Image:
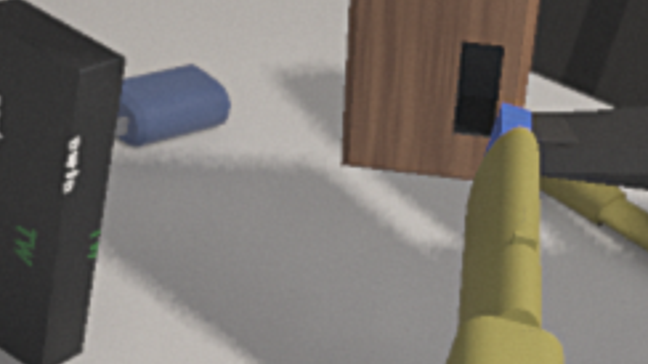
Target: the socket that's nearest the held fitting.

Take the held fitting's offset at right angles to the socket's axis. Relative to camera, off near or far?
Far
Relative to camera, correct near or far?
Near
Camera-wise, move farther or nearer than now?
Nearer
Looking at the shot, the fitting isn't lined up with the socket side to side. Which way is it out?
Right
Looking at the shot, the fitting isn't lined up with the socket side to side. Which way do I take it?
Left
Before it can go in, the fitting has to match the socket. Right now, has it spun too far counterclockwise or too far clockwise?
clockwise
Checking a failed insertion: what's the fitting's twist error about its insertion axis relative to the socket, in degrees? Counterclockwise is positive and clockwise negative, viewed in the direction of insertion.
-11°
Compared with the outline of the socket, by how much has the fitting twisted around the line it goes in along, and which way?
Clockwise, 11°.
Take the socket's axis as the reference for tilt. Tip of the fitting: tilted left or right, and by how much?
Left by 2°
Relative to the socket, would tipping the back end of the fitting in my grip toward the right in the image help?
No
